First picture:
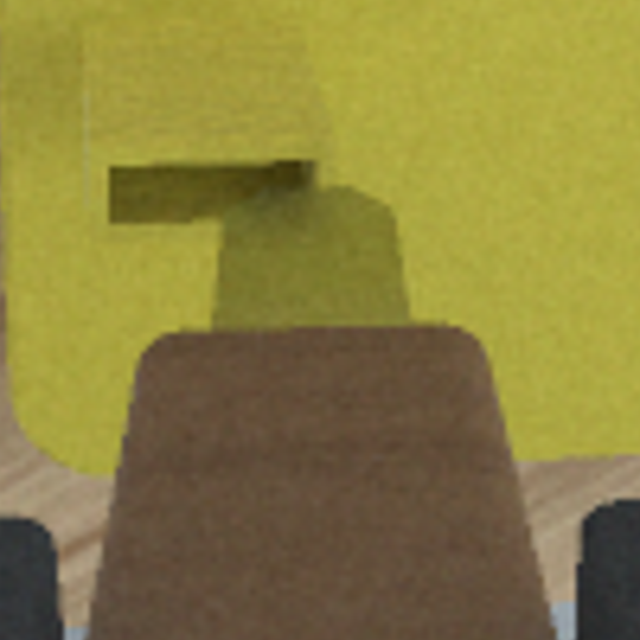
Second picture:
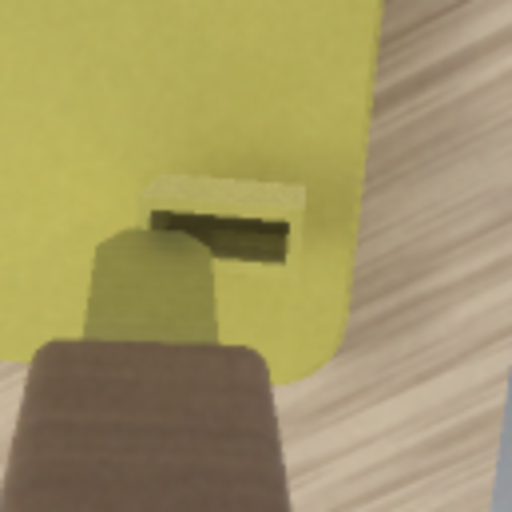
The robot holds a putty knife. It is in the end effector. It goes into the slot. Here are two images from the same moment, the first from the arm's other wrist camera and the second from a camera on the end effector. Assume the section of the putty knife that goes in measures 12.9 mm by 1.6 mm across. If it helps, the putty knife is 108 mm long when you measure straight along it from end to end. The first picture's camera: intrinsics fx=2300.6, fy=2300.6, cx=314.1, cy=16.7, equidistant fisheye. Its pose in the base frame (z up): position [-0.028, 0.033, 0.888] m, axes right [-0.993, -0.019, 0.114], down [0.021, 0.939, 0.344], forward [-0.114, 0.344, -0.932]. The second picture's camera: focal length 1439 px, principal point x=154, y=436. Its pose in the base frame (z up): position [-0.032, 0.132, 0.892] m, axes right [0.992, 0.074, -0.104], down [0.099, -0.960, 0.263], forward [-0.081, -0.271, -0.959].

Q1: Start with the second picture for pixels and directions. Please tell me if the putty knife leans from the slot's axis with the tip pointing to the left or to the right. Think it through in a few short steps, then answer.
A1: Tip at x=154, y=232
50 mm back along its center line: x=148, y=404
If it were straight, that would be at x=91, y=308
The difference has a component of 54.6 px to the right
At about 11.65 px/mm, that's 54.6 / 11.65 = 4.7 mm
Its back end leans asin(4.7 / 50) = 5° that way, so its tip points to the left
Final answer: left

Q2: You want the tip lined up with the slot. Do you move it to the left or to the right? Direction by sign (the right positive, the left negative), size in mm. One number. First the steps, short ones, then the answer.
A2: Tip at x=154, y=232, slot at x=217, y=237
Gap along the axis ≈ 0.6 mm
Pushed straight in, it lands at x=154, y=232
Its miss has a component of 63.3 px to the left
Scale that way ≈ 8.46 px/mm
Offset = 63.3 / 8.46 = 7.5 mm
Final answer: 7.5

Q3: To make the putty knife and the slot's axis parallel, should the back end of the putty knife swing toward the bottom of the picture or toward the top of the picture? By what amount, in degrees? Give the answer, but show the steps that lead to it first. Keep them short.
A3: Tip at x=154, y=232
50 mm back along its center line: x=148, y=404
If it were straight, that would be at x=91, y=308
The difference has a component of 97.2 px toward the bottom of the picture
At about 11.5 px/mm, that's 97.2 / 11.5 = 8.5 mm
Its back end leans asin(8.5 / 50) = 10° that way, so its tip points toward the top of the picture
Final answer: 10° up
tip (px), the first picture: x=307, y=192
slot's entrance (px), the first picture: x=212, y=192
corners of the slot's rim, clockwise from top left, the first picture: x=108, y=165, x=316, y=160, x=315, y=218, x=109, y=224
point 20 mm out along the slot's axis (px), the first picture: x=233, y=308
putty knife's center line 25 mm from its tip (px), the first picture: x=310, y=288
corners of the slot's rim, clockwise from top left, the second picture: x=150, y=209, x=289, y=221, x=285, y=265, x=147, y=252
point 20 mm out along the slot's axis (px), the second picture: x=206, y=262
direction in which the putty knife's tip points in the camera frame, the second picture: [0.01, -0.42, 0.91]
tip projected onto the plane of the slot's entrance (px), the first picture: x=307, y=189
